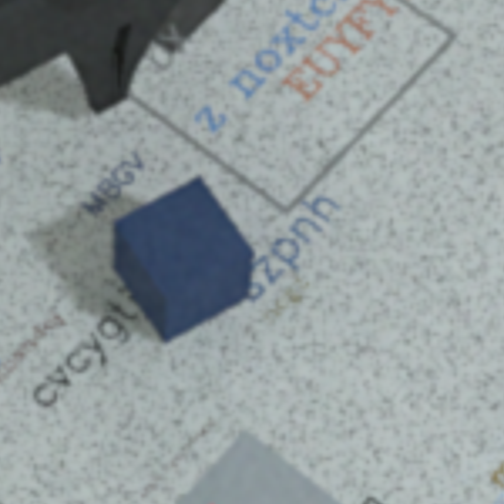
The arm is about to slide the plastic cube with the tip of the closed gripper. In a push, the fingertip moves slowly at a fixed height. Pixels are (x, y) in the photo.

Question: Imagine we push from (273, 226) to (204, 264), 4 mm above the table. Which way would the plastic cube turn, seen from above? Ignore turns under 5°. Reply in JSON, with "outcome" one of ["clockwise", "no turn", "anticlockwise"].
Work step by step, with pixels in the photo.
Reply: In the photo, it goes mostly left.
The center of mass is at (182, 260). Projected to the push's height, it's at (181, 276).
The push's line passes through the center of mass.
Pushing left, through the center of mass, slides it with almost no turn.
Answer: {"outcome": "no turn"}
